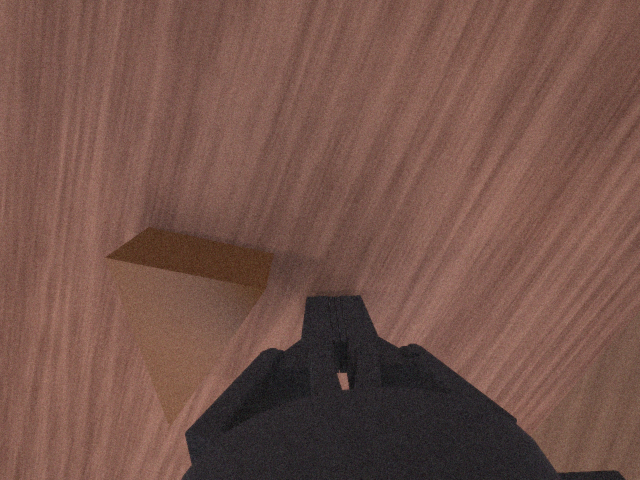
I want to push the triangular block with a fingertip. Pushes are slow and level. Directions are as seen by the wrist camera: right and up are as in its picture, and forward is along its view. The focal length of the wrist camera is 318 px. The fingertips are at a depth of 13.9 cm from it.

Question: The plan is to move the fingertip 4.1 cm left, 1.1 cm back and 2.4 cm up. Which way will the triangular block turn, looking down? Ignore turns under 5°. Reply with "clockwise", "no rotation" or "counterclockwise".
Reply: counterclockwise

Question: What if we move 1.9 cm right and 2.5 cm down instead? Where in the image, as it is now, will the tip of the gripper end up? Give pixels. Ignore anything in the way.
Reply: [377, 367]
